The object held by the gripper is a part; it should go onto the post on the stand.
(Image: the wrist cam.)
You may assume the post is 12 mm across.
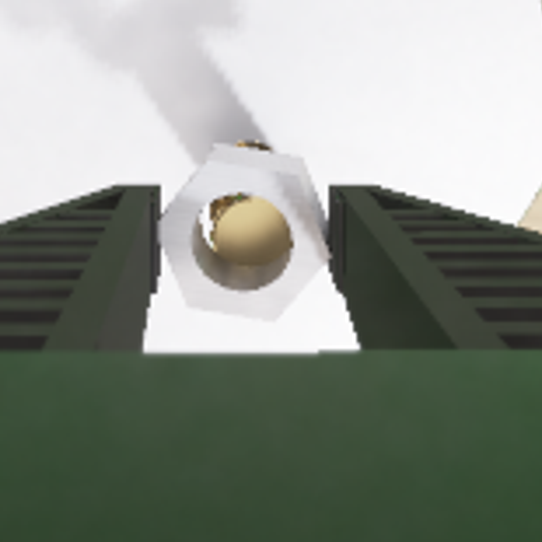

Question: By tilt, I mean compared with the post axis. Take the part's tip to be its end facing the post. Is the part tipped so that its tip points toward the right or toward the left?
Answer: Its tip points toward the right.
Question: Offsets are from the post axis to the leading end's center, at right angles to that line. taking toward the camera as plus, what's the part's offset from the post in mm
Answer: +3.1 mm
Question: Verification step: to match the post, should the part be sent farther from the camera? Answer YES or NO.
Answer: YES
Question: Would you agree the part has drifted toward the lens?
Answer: Yes
